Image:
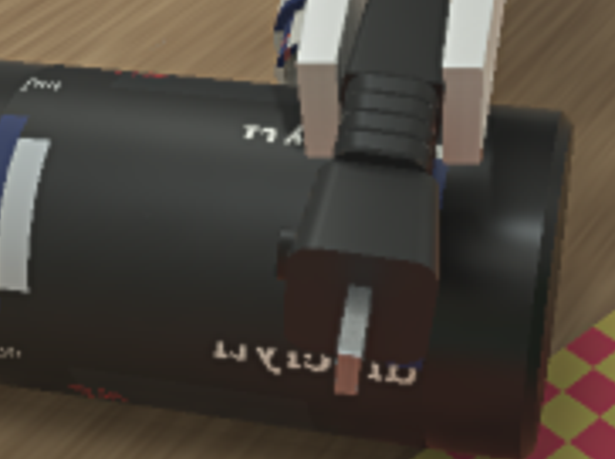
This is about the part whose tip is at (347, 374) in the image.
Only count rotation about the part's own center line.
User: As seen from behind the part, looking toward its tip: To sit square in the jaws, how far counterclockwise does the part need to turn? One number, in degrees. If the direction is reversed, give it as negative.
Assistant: -6.5

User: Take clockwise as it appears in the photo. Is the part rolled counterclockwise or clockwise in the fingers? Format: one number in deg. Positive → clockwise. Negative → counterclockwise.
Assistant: 6.5

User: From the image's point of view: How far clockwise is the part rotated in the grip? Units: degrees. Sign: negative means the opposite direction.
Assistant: 6.5
